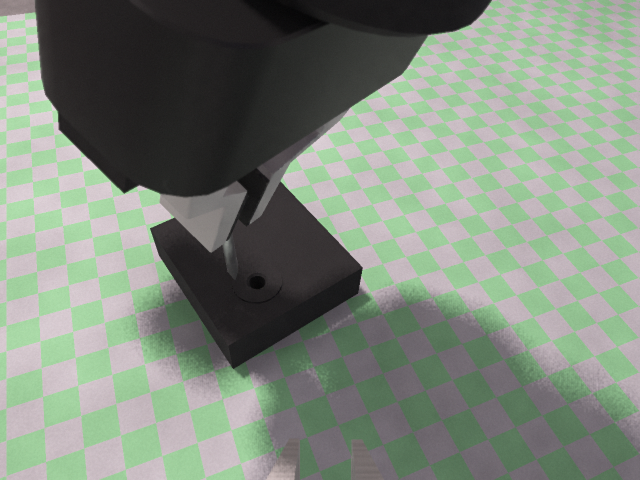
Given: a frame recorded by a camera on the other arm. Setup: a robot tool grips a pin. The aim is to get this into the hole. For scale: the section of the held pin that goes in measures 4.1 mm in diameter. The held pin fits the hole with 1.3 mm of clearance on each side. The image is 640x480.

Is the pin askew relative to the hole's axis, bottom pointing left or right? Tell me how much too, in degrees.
1° right
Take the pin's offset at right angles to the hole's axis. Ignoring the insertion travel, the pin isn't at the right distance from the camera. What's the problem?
It's too close to the camera.
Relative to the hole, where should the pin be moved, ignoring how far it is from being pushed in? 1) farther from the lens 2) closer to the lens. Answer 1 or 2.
1
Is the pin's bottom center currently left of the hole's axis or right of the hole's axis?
left
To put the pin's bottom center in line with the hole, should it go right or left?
right
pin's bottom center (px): [234, 279]
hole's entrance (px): [257, 281]
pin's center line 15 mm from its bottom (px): [230, 255]
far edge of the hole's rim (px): [256, 274]
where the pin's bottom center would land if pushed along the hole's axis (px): [237, 295]
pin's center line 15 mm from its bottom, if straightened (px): [231, 254]
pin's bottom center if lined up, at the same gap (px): [255, 264]
